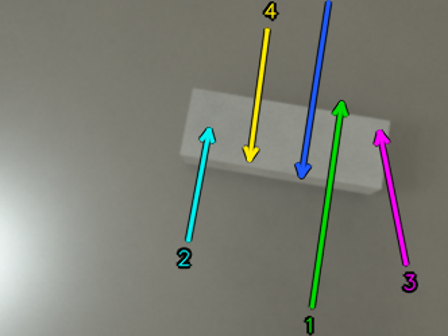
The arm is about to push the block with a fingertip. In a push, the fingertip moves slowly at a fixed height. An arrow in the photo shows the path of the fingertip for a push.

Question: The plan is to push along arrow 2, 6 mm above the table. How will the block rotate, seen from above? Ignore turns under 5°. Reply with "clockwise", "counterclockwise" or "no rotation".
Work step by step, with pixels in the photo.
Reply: The push goes from (188, 240) to (209, 129).
In the photo, it goes mostly up.
The center of mass is at (283, 142).
The push's line passes left of the center of mass.
Pushing up, left of the center of mass, turns it clockwise.
Answer: clockwise
